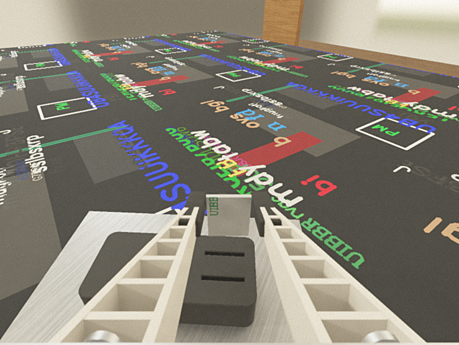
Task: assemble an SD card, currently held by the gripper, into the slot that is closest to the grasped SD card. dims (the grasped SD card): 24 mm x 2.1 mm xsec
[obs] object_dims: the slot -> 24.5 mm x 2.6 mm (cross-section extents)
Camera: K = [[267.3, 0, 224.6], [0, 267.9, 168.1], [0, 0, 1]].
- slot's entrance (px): (224, 253)
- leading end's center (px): (228, 234)
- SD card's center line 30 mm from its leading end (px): (228, 198)
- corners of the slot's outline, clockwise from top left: (205, 250), (244, 252), (244, 256), (204, 254)
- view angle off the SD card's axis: 38.8°
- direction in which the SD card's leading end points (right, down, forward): [0.00, 0.80, 0.61]
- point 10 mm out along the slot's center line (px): (224, 242)
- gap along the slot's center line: 12.4 mm
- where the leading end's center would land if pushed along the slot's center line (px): (228, 248)
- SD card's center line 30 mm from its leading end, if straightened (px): (229, 196)

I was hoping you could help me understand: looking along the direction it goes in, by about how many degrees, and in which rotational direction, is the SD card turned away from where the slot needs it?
3.1° counterclockwise

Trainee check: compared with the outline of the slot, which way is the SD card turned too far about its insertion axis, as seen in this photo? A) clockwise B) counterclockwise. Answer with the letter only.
B

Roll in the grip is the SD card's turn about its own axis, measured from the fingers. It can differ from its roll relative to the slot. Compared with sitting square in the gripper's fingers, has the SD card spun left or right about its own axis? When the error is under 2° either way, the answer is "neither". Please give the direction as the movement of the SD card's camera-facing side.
neither

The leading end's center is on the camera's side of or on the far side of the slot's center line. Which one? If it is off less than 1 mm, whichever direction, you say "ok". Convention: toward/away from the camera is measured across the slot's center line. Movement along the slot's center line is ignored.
far side

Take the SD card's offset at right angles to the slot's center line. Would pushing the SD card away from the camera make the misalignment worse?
Yes

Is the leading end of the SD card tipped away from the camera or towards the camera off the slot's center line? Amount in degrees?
away, 3.6°

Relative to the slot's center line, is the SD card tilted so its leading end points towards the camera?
no
